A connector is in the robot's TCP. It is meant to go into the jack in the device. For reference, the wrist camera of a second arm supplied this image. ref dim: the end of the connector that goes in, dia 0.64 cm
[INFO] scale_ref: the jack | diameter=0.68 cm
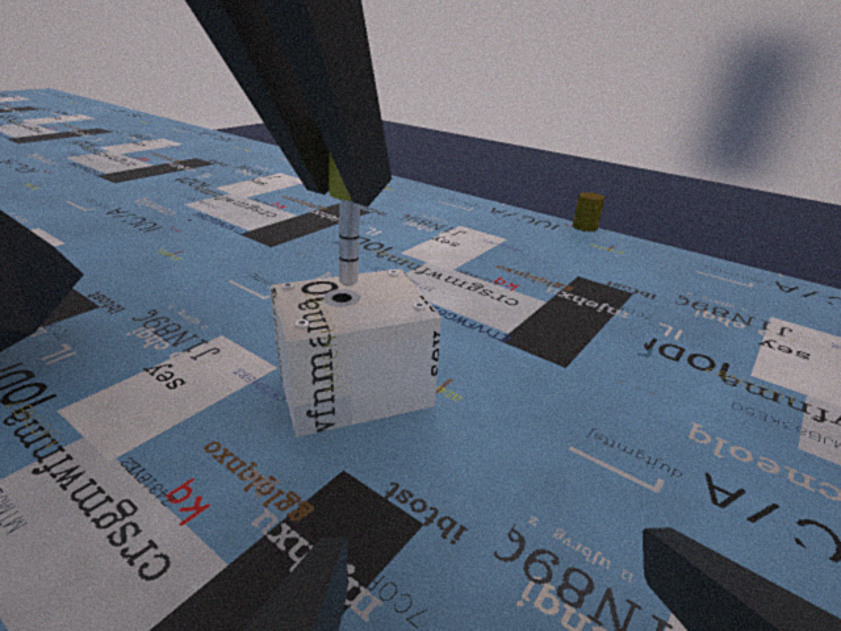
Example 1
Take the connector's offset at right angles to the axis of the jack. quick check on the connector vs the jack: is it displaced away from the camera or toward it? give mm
away from the camera, 2.8 mm

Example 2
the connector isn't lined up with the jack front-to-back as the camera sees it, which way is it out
back, away from the camera

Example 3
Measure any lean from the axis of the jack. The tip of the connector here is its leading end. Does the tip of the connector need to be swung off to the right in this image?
Yes.

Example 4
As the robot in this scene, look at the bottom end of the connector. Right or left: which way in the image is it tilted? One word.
left

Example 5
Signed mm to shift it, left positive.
2.3 mm

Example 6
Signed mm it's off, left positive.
-2.3 mm
